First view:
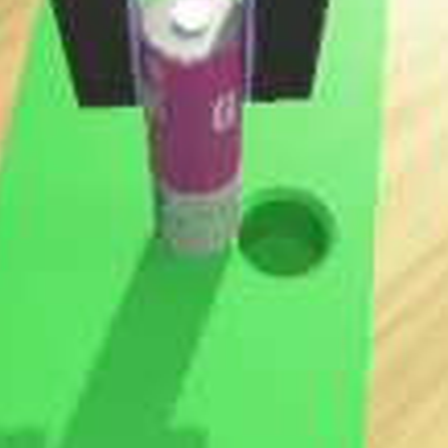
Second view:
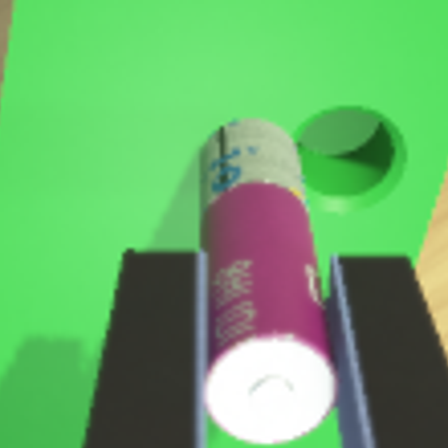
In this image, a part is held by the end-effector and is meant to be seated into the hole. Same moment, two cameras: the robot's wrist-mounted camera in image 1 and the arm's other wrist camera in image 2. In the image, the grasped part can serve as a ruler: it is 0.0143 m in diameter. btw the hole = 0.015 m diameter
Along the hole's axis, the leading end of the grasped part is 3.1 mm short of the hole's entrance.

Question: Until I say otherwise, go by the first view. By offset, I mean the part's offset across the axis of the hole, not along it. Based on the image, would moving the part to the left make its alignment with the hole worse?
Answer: Yes
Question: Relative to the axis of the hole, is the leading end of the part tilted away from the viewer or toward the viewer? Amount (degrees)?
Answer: toward, 2 degrees
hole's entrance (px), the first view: (282, 232)
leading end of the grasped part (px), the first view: (196, 219)
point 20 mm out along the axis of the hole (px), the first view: (289, 169)
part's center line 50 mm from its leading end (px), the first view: (191, 18)
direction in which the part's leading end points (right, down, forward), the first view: [0.02, 0.56, 0.83]
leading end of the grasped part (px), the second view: (249, 161)
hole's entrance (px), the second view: (345, 160)
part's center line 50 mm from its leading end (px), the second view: (271, 392)
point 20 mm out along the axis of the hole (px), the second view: (363, 238)
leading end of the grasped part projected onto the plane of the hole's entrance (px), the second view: (248, 151)
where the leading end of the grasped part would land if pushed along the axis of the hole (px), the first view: (196, 228)
